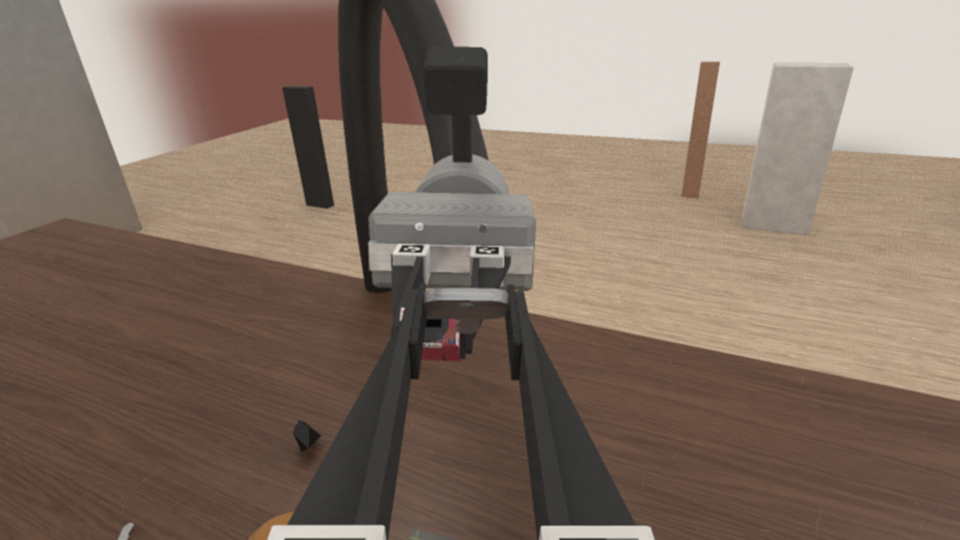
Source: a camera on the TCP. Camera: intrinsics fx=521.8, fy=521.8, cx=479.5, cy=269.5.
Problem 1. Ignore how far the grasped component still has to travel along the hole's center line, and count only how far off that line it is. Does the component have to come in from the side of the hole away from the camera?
No
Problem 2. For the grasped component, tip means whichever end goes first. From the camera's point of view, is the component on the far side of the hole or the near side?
The near side
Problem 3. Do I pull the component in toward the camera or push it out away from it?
Push it out away from the camera, 6.1 mm.
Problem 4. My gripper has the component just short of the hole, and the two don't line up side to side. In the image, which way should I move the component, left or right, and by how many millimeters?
Left, 12.0 mm
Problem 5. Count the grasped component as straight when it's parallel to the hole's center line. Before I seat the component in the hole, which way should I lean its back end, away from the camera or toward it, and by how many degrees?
Away from the camera, by 4 degrees.
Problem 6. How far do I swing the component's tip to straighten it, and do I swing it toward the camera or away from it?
4°, toward the camera
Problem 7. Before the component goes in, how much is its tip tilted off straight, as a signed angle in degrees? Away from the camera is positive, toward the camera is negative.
+4°
